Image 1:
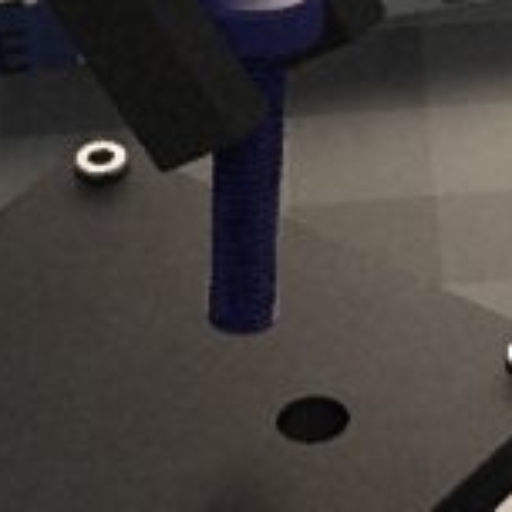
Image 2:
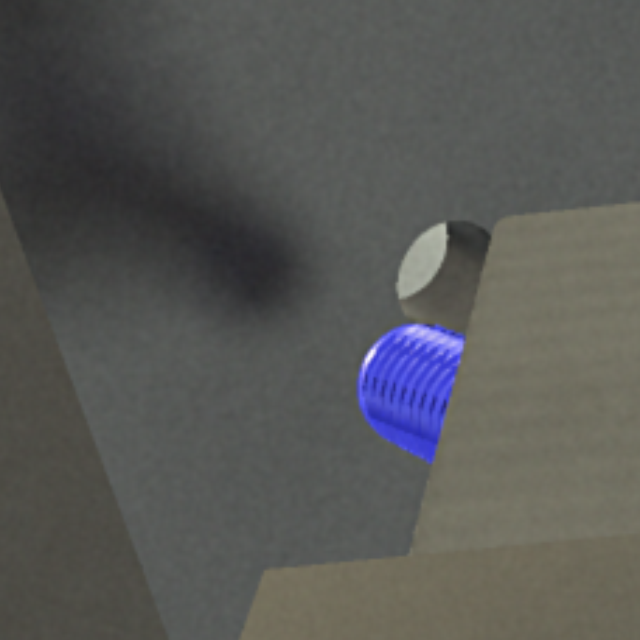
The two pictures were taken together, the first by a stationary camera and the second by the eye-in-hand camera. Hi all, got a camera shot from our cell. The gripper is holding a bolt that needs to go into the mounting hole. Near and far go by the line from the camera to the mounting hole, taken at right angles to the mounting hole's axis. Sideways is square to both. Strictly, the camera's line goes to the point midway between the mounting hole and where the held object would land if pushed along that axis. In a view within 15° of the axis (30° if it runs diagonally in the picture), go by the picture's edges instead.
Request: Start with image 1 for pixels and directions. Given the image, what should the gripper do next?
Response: Tilt the bolt's back end 5.6° left and 7.4° closer to the camera, pivoting on its leading end. Move the bolt 7.0 mm right and 5.7 mm closer to the camera. Then guide it straight in.
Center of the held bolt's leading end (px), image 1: (241, 318)
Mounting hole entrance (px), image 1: (312, 419)
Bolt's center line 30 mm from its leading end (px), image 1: (250, 82)
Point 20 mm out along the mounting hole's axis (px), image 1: (302, 280)
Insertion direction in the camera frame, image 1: [0.00, 0.85, 0.53]
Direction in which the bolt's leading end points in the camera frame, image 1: [-0.08, 0.91, 0.40]
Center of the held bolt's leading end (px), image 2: (413, 383)
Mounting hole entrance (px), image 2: (451, 278)
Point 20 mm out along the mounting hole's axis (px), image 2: (614, 376)
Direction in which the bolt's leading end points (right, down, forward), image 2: [-0.58, -0.25, 0.77]
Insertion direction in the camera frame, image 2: [-0.62, -0.38, 0.69]
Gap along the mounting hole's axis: 10.7 mm
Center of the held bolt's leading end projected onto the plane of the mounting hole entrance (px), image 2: (334, 328)
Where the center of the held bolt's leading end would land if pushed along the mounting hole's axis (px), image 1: (247, 392)
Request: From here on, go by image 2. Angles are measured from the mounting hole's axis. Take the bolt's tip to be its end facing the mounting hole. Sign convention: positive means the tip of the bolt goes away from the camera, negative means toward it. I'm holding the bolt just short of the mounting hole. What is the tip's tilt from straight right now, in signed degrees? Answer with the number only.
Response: 7.5
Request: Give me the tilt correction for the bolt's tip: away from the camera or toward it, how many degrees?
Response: Toward the camera, 7.5°
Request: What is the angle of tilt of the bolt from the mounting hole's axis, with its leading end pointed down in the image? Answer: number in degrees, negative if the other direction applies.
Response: 5.4
